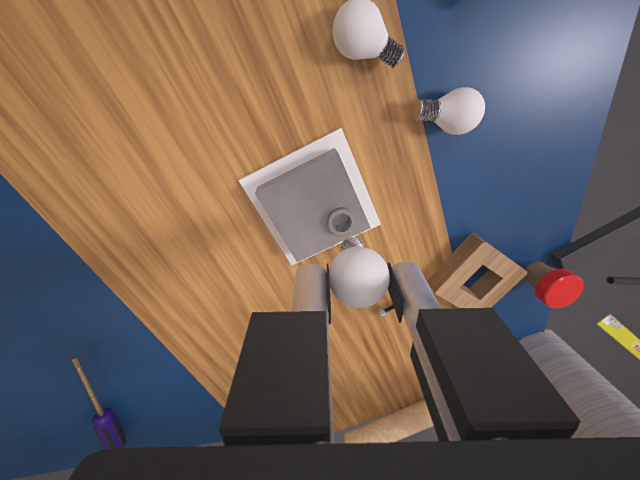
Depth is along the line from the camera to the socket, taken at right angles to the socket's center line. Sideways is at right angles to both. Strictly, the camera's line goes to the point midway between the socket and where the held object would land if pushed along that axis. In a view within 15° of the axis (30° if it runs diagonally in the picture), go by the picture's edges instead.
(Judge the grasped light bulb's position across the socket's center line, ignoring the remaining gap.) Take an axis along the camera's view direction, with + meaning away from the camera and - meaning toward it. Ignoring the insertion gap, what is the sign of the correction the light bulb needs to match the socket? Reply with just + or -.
+

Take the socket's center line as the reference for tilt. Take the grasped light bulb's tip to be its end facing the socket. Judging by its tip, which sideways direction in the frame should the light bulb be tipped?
Left

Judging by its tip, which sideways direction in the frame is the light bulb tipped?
Right

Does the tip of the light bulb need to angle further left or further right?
Further left
